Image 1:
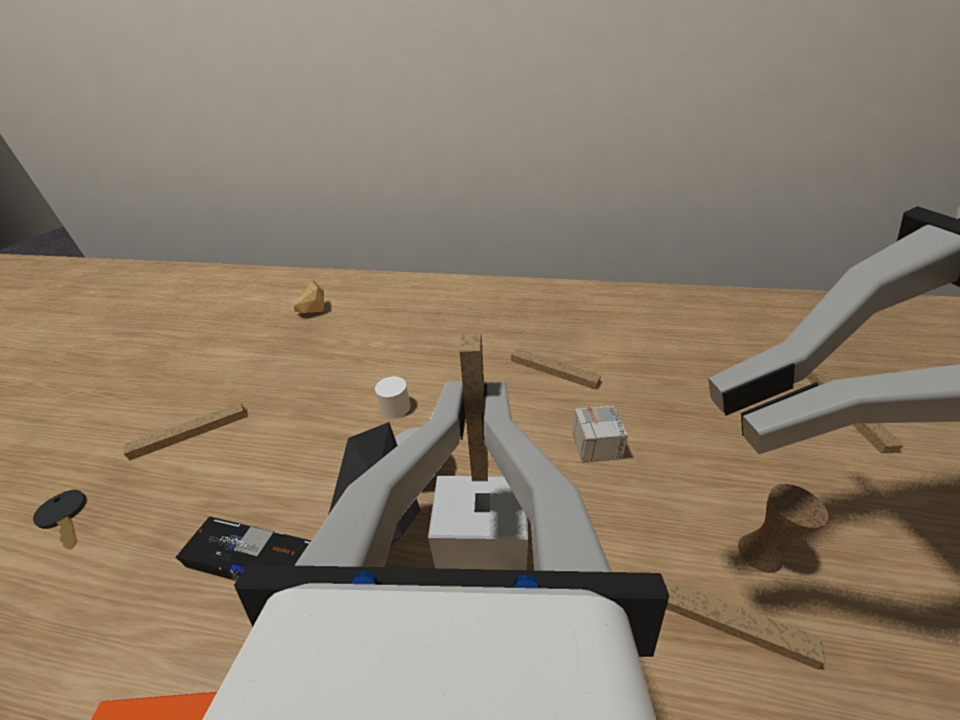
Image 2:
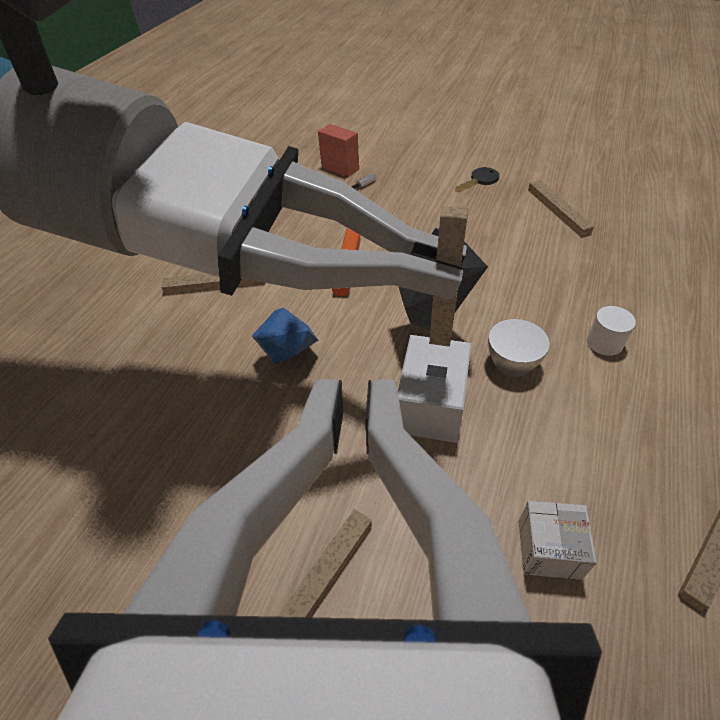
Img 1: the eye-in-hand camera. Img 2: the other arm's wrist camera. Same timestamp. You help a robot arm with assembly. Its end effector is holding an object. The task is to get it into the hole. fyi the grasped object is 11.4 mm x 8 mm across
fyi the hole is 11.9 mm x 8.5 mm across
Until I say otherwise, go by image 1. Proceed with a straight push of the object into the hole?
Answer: Yes. It's lined up and straight, so push it straight in.
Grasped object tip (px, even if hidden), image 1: [480, 472]
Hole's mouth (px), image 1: [482, 502]
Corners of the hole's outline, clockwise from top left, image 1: [475, 493], [490, 493], [489, 512], [474, 512]
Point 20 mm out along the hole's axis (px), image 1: [480, 480]
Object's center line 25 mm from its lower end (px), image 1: [477, 440]
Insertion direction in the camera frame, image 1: [0.04, 0.78, 0.62]
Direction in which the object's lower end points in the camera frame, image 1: [0.04, 0.78, 0.62]
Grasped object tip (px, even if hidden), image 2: [440, 340]
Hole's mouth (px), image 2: [436, 371]
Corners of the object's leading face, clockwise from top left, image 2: [431, 334], [450, 337], [449, 346], [429, 344]
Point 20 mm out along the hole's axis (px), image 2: [439, 348]
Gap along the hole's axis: 26.7 mm
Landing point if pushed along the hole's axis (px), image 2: [436, 371]
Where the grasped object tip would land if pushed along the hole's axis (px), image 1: [482, 502]

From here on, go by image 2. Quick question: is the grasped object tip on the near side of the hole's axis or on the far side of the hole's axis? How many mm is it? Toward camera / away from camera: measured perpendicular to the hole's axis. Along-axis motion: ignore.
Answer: 0.0 mm
